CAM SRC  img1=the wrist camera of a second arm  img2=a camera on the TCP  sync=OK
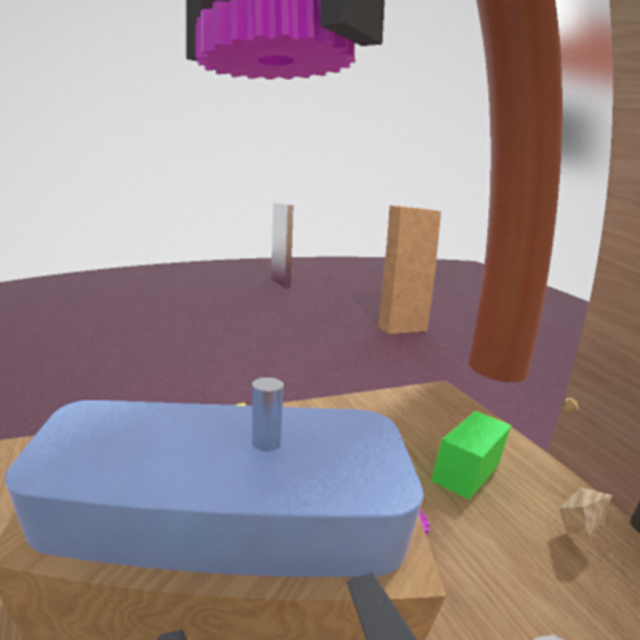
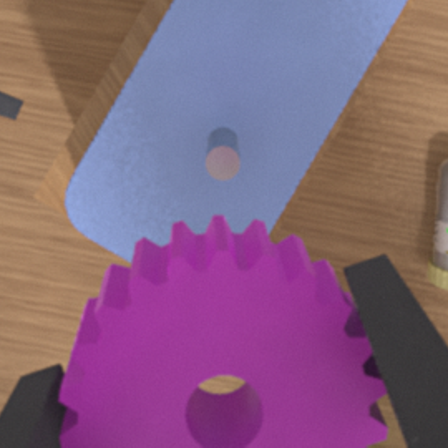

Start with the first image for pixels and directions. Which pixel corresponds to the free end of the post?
(267, 384)
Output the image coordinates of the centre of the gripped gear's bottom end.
(276, 60)
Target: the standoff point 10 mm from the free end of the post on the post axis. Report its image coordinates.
(268, 352)
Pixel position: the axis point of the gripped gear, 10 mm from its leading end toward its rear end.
(275, 27)
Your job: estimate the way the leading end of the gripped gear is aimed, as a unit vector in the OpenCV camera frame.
[0.01, 0.91, 0.41]
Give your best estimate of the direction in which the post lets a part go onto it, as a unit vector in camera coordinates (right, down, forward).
[-0.02, 0.89, 0.45]
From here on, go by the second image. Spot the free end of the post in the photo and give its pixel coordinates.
(222, 163)
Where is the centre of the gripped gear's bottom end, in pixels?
(219, 359)
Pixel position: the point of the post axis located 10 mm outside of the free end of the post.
(222, 175)
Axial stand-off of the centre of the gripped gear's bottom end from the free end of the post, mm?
90 mm
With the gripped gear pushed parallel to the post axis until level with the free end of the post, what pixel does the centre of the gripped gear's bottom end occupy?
(222, 163)
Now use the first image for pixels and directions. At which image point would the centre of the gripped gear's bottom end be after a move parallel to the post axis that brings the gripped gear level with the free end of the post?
(268, 384)
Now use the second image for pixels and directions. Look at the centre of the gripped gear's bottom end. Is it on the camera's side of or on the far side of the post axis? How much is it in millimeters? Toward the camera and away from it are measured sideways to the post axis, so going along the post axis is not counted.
0 mm
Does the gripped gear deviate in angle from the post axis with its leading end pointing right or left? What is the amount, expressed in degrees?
left, 3 degrees
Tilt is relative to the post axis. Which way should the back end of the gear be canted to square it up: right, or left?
It should be canted left.
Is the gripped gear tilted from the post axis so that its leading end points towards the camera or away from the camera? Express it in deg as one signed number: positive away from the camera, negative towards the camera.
0
